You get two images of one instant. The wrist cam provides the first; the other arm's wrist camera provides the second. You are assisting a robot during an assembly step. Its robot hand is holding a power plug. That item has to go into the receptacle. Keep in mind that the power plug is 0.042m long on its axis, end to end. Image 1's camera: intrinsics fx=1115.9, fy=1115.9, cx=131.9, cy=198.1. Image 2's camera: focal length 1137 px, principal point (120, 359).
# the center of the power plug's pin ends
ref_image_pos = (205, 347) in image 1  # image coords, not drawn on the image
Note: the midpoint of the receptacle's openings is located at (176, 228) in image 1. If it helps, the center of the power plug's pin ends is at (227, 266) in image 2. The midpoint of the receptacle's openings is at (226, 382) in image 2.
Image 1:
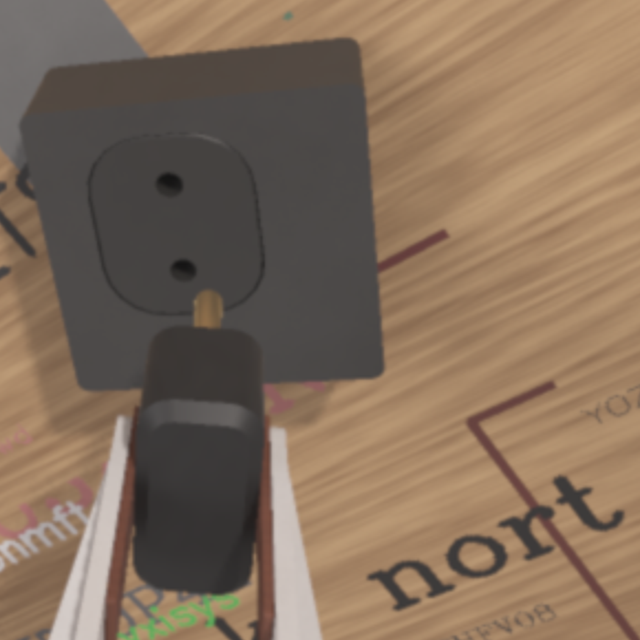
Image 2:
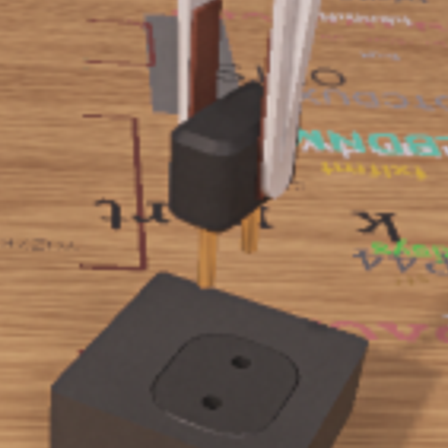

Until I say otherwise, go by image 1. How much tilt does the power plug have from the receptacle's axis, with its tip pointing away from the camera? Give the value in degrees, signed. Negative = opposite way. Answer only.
+3
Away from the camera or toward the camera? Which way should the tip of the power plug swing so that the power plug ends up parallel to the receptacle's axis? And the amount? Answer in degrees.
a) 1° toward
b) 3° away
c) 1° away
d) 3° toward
d
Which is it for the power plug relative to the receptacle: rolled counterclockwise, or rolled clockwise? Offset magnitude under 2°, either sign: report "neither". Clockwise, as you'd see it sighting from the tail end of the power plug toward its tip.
Clockwise
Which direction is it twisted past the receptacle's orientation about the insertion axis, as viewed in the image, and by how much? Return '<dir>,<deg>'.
clockwise,10
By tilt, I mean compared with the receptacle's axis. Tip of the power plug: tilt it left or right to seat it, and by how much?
Right by 2°
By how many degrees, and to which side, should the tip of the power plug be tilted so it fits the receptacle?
2° to the right
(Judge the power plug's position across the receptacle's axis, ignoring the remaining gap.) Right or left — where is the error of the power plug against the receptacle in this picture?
Right
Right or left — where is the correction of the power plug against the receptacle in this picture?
Left
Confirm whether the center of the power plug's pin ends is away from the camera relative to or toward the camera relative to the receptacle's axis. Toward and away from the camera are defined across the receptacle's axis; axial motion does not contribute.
Away
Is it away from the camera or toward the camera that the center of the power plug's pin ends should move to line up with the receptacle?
Toward
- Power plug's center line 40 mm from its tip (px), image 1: (196, 504)
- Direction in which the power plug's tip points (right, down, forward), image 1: [0.09, -0.43, 0.90]
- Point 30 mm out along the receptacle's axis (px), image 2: (241, 282)
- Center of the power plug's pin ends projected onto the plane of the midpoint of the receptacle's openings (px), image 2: (214, 356)
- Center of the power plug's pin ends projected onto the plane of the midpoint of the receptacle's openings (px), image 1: (217, 262)
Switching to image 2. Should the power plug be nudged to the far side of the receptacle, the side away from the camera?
No
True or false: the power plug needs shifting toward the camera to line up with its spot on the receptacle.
True
